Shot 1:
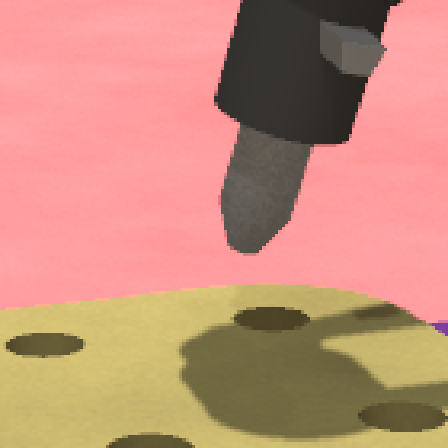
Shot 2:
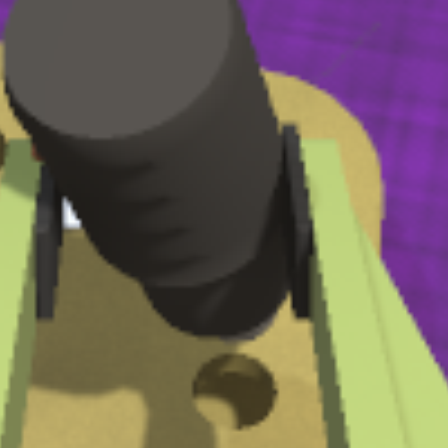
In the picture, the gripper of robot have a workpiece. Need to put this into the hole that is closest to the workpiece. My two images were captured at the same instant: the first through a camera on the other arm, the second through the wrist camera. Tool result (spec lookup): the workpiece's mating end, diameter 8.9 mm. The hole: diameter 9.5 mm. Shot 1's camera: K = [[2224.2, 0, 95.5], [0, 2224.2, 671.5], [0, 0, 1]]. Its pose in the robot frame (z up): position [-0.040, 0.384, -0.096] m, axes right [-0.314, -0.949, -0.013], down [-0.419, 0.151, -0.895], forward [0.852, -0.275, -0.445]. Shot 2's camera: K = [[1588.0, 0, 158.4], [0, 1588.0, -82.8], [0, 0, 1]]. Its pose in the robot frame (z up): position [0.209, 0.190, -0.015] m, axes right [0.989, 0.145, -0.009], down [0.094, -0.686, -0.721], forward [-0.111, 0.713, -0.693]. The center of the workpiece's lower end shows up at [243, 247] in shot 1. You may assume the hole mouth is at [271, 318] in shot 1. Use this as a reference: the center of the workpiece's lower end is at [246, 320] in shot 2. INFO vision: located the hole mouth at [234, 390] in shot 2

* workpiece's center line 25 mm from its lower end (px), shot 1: [303, 46]
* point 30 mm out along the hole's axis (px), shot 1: [277, 68]
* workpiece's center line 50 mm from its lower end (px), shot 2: [148, 105]
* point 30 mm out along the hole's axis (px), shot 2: [241, 236]
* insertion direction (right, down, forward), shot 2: [0.01, 0.72, 0.69]
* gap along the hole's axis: 9.0 mm
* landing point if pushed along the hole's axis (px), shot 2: [243, 363]
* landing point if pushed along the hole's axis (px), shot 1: [242, 320]
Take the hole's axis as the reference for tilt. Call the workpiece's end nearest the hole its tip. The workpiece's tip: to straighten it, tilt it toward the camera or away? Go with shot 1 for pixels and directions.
Toward, by 5°.
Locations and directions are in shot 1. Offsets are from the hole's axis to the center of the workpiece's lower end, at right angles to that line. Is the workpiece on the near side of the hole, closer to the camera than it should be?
Yes
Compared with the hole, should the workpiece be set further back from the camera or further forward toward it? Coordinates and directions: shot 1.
Further back
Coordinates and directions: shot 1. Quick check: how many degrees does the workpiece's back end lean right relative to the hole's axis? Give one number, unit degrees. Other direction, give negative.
15
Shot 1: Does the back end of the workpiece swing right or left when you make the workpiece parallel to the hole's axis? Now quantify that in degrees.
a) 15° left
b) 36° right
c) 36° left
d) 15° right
a
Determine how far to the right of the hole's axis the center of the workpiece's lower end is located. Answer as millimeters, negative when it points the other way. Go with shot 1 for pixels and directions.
-3.6
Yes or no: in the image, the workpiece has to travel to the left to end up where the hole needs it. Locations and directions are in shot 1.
No
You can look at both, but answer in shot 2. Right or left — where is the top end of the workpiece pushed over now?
It is pushed over to the left.
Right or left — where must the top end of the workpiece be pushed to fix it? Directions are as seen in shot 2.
It must be pushed to the right.
